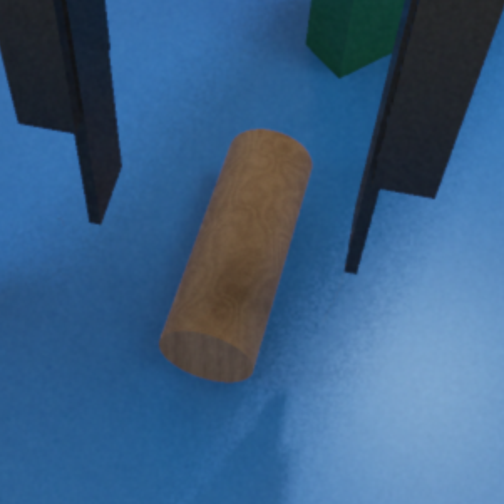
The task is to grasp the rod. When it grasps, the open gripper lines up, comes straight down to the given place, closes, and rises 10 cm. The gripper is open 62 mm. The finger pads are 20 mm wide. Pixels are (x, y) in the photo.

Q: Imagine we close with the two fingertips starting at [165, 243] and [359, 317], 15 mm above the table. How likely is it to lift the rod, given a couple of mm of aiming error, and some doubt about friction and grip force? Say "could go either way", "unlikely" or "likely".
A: could go either way
